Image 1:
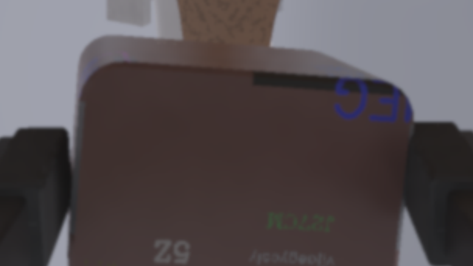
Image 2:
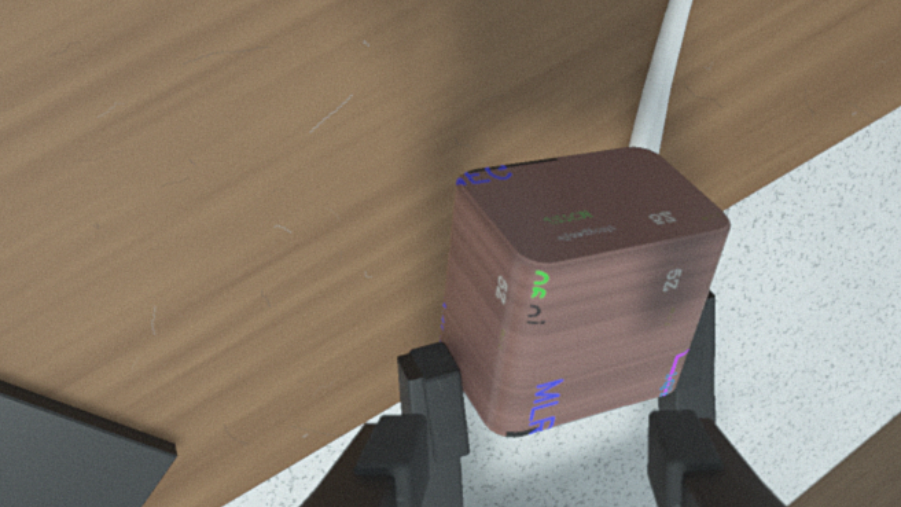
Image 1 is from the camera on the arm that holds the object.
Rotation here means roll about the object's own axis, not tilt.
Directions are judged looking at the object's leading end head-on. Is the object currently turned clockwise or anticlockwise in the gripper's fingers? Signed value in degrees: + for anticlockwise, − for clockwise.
6
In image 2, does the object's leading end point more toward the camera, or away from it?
toward
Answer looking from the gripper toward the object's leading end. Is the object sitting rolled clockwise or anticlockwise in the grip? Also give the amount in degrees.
clockwise, 6°
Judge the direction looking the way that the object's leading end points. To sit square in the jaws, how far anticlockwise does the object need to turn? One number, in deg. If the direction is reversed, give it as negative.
6
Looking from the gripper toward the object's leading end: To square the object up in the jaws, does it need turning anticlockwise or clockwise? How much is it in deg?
anticlockwise, 6°
